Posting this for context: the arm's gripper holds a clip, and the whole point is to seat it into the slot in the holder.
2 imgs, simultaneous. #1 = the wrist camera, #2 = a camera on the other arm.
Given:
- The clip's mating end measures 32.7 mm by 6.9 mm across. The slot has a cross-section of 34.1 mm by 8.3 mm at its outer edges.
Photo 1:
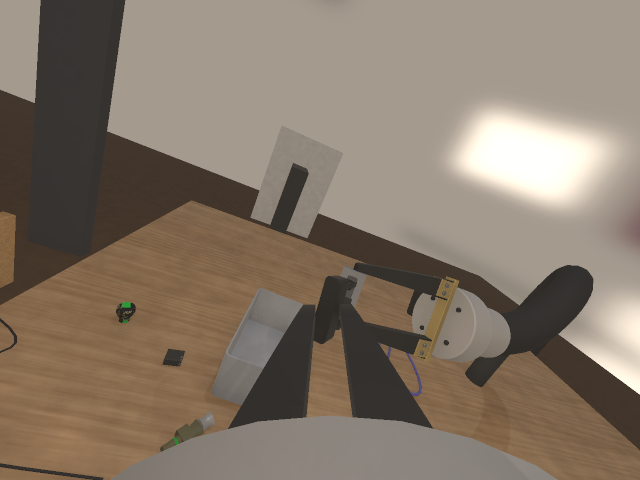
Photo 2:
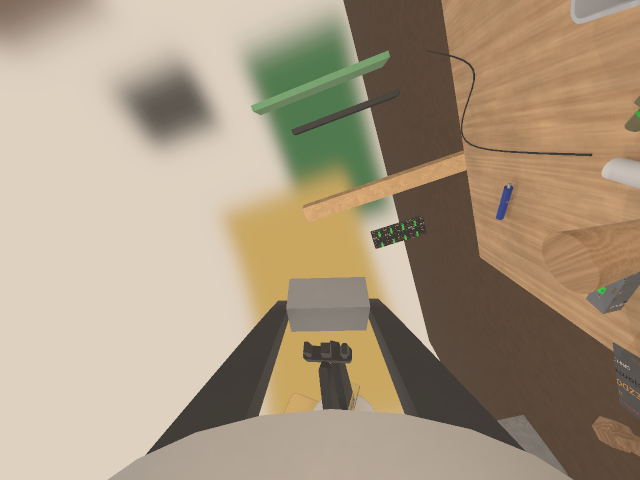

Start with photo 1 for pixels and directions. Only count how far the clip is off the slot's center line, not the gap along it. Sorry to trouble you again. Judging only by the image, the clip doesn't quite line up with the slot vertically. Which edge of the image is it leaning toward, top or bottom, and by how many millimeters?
Top, 2.3 mm
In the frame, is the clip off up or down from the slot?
up
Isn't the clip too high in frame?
Yes
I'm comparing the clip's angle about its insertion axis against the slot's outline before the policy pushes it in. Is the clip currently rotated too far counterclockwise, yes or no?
Yes.
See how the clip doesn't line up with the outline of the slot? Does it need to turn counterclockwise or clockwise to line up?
clockwise
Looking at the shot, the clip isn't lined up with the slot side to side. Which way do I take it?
Left
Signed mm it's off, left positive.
-2.9 mm
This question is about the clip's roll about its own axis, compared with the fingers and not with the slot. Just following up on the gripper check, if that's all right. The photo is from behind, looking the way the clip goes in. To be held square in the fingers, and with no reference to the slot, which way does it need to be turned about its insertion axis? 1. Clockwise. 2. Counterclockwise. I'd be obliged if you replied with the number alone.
2
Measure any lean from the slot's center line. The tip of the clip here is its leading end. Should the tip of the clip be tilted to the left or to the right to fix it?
The tip should be tilted to the left.
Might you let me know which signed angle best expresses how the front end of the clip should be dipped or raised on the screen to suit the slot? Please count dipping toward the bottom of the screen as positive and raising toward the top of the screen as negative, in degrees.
-2.4°
